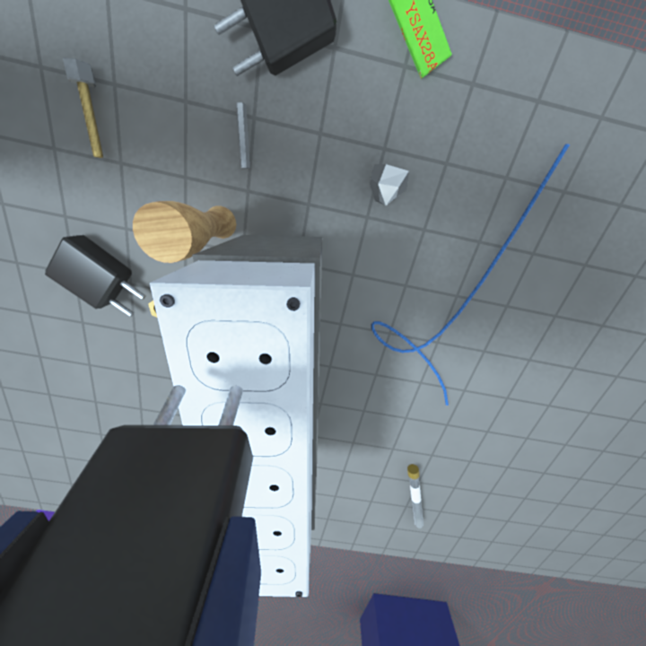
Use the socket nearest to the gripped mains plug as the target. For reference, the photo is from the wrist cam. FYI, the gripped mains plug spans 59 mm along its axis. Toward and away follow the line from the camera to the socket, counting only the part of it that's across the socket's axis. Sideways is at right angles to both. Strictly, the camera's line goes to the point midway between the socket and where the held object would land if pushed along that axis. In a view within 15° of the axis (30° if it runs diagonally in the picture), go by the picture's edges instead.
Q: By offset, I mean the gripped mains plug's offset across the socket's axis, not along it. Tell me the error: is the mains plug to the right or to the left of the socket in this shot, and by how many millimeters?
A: To the left, 3.7 millimeters
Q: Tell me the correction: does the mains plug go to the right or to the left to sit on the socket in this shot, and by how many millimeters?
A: To the right, 3.7 millimeters
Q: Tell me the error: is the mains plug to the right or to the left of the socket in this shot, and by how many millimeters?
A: To the left, 3.7 millimeters
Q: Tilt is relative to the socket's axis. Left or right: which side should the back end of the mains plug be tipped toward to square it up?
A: Left
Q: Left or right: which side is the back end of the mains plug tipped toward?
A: Right
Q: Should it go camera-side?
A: Yes.
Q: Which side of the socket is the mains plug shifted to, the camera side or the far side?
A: The far side, 9.1 mm.
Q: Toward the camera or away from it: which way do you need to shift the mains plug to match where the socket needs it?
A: Toward
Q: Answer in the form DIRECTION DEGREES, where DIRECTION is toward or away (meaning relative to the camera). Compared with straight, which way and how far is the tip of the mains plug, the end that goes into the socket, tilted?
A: toward 11
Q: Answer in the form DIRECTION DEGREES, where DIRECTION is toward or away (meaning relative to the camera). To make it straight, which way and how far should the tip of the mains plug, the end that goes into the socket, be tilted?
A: away 11
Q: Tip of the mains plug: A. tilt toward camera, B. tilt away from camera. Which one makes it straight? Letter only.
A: B
